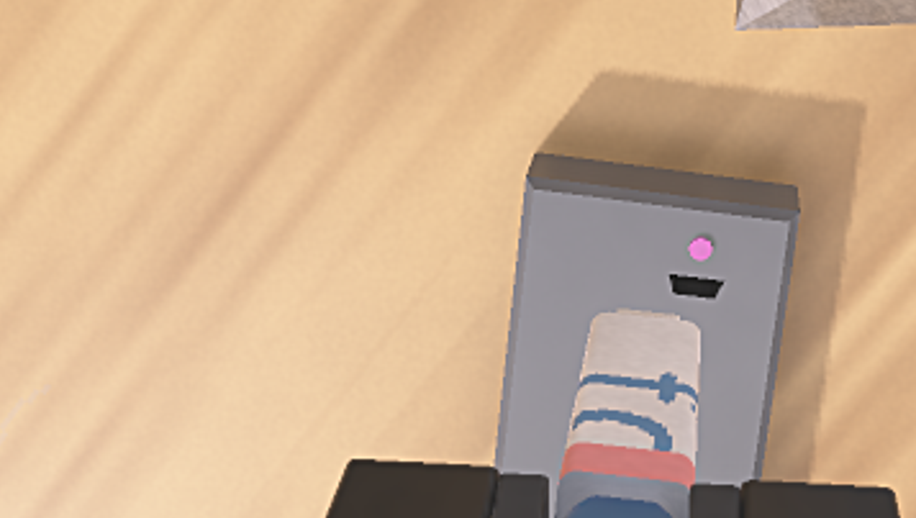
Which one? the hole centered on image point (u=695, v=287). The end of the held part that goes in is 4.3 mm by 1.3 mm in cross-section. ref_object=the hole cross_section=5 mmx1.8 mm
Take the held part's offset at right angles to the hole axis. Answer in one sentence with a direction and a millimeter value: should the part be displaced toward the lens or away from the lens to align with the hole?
It should be displaced 10.7 mm away from the lens.
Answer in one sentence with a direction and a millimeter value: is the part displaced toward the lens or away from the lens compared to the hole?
It is displaced 10.7 mm toward the lens.
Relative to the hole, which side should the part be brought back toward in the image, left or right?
Right
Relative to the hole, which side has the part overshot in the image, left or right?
Left
